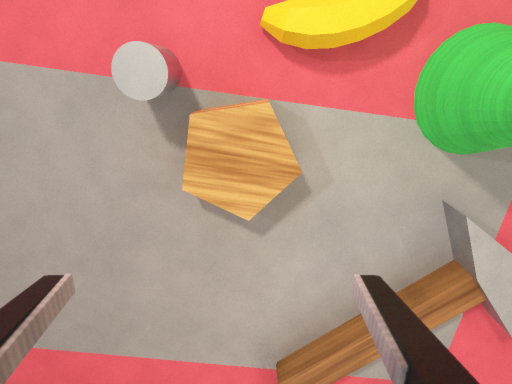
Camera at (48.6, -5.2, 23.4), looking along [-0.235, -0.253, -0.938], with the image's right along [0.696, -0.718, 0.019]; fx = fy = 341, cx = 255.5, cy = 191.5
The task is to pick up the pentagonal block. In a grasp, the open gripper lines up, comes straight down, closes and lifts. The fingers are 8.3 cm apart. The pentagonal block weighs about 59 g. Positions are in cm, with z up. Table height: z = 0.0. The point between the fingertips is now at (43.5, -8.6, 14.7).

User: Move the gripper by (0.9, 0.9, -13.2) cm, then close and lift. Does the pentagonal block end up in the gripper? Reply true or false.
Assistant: true
